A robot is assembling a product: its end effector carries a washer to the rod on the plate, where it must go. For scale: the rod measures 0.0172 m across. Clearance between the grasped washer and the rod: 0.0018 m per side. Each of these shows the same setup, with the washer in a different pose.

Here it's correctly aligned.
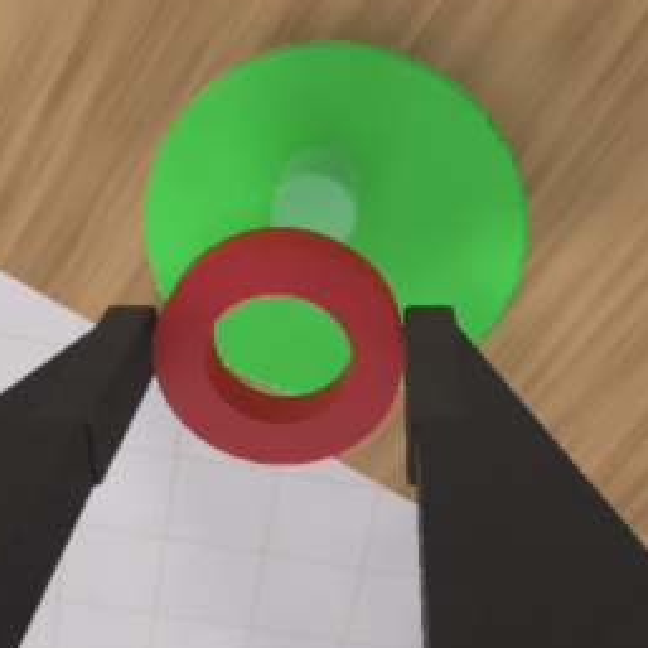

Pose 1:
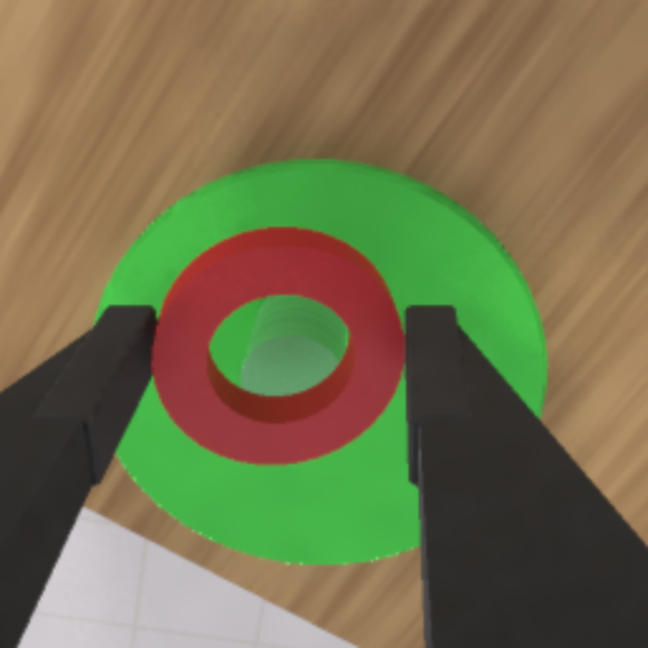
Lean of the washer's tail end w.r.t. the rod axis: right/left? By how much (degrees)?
right, 9°

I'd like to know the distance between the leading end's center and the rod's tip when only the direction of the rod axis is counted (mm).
11 mm

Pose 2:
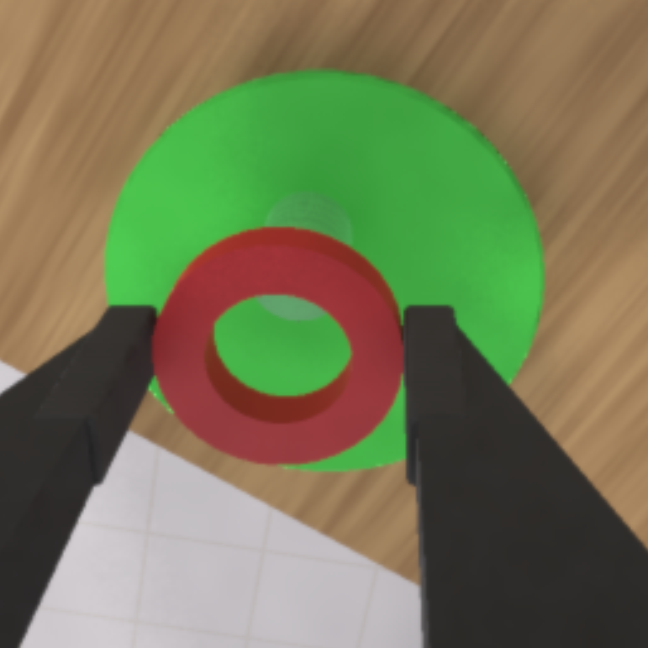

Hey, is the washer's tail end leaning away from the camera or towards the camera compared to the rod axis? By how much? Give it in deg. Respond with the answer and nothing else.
0°

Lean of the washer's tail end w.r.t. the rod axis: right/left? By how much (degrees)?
0°

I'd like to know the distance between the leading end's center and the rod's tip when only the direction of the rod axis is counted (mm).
23 mm

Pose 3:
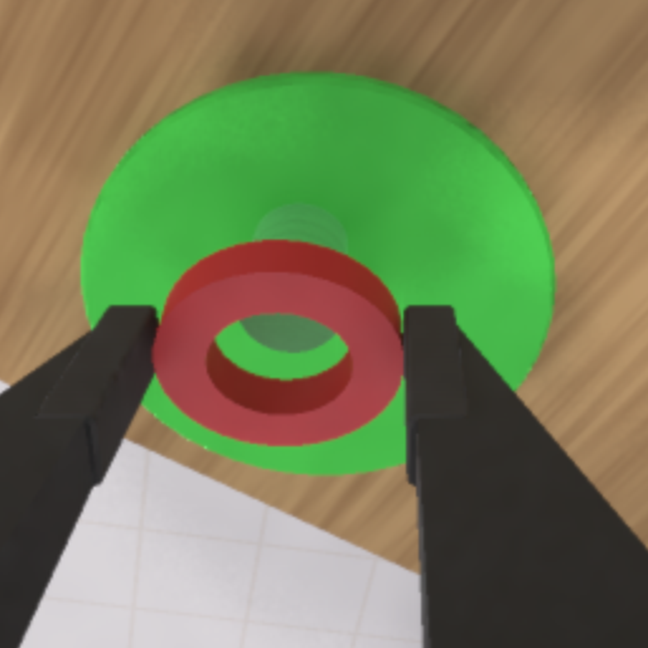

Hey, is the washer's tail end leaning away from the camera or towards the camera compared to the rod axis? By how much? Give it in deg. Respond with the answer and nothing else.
away, 8°

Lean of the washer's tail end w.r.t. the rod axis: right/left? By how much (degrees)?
right, 2°

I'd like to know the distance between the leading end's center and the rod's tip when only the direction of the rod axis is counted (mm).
9 mm

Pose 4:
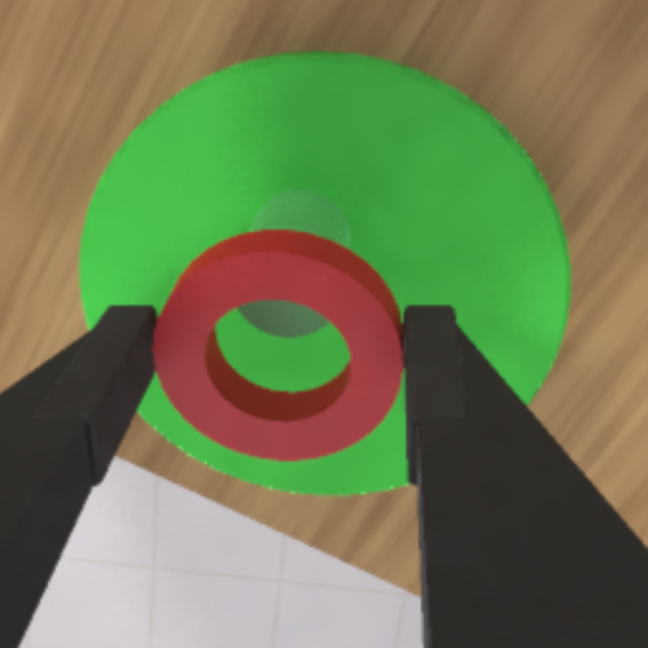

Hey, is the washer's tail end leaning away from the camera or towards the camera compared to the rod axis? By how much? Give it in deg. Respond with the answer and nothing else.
away, 4°

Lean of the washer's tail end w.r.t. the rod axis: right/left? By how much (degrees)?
left, 1°

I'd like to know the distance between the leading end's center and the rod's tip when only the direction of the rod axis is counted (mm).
6 mm

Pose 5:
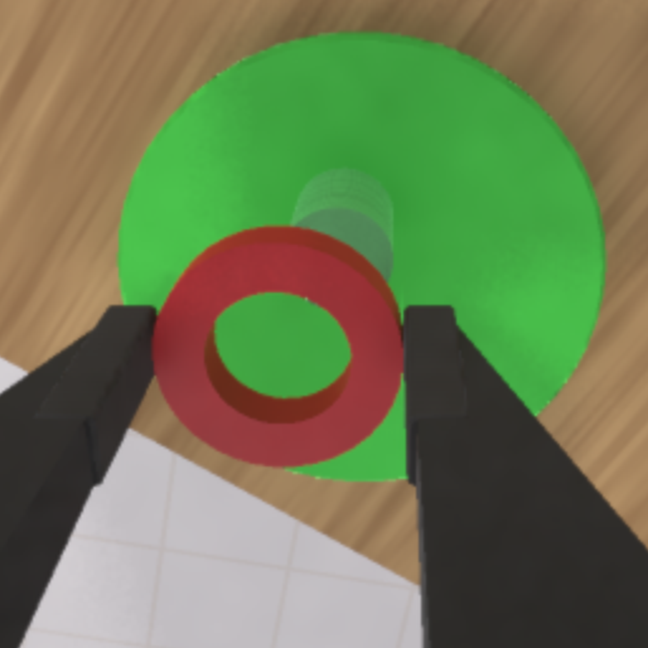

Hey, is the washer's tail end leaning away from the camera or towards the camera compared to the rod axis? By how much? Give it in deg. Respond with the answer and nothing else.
towards, 1°

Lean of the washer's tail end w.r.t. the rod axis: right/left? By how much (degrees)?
left, 1°

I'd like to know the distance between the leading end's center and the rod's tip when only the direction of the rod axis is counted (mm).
8 mm

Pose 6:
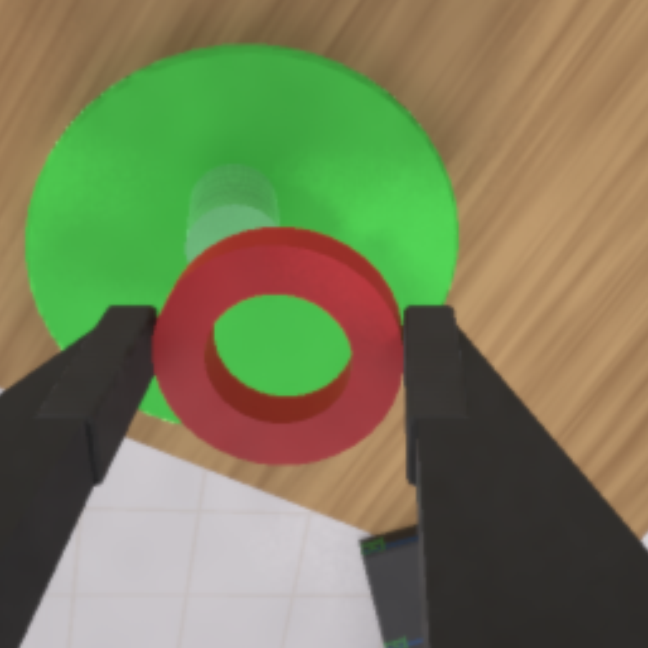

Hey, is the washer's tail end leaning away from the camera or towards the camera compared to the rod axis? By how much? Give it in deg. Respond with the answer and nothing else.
towards, 3°

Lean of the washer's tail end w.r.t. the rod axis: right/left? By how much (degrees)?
left, 10°

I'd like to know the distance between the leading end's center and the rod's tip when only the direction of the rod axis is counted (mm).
30 mm

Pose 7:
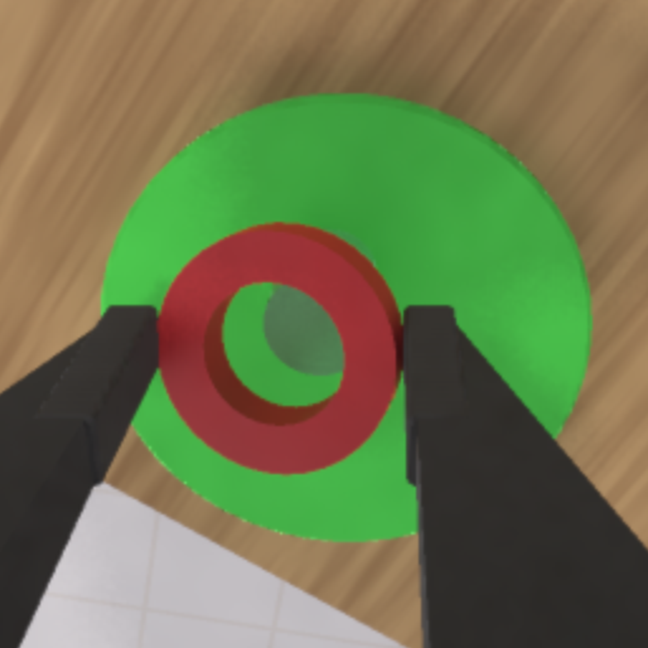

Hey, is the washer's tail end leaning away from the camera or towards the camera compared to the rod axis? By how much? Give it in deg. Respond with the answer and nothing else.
towards, 6°

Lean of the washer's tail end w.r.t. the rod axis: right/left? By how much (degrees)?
left, 14°

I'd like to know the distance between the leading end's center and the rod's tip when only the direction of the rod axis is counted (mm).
5 mm
